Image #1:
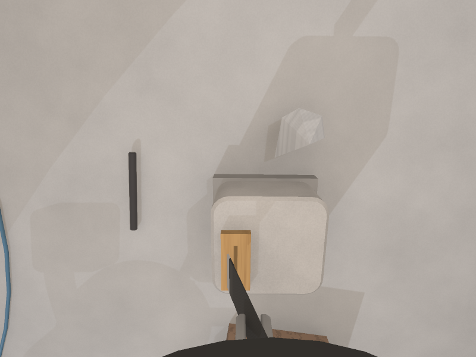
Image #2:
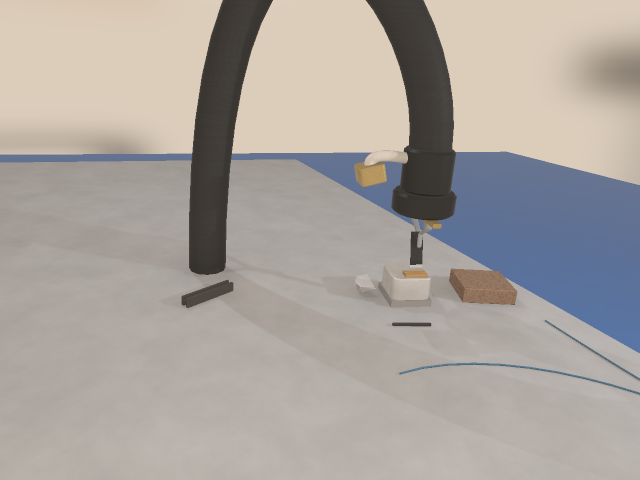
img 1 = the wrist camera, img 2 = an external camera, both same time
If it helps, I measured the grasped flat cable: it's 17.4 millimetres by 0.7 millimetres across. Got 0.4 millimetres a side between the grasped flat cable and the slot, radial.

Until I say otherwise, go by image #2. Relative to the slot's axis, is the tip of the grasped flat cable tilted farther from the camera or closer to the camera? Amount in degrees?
closer, 15°
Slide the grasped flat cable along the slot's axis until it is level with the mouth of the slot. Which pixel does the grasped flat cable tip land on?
(415, 273)
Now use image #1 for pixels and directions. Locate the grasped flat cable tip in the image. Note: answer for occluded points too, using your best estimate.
(227, 270)
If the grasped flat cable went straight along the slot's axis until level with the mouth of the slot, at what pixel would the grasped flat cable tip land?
(228, 260)
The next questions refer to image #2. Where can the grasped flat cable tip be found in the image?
(416, 267)
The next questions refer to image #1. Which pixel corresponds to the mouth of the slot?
(235, 263)
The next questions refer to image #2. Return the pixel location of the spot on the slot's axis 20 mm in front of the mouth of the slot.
(417, 259)
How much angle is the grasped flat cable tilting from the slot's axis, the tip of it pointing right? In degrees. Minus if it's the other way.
6
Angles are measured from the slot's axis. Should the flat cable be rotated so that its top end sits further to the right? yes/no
yes
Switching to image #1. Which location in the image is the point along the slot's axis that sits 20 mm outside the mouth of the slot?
(234, 288)
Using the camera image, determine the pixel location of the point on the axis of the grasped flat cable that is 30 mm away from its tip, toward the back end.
(247, 316)
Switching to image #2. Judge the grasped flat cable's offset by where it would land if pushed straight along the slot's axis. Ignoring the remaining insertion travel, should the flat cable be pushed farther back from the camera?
Yes.
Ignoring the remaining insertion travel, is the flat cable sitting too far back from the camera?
No.
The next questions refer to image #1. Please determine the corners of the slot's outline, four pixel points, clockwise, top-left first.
(234, 246), (237, 246), (237, 279), (234, 279)
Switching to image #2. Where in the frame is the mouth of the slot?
(415, 272)
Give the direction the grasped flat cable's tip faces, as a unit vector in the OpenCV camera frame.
[-0.02, 1.00, 0.06]
